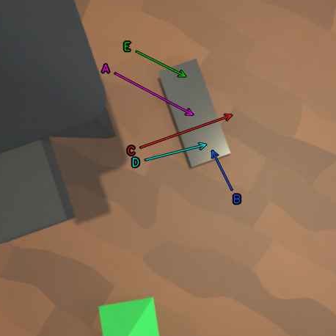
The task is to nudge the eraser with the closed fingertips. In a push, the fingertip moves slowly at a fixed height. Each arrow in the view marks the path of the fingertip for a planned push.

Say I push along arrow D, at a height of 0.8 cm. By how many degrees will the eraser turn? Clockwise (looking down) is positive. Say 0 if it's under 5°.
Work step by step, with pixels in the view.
The push goes from (145, 159) to (205, 144).
In the view, it goes mostly right.
The center of mass is at (194, 114).
The push's line passes below the center of mass.
Pushing right, below the center of mass, turns it counterclockwise.
Answer: -23
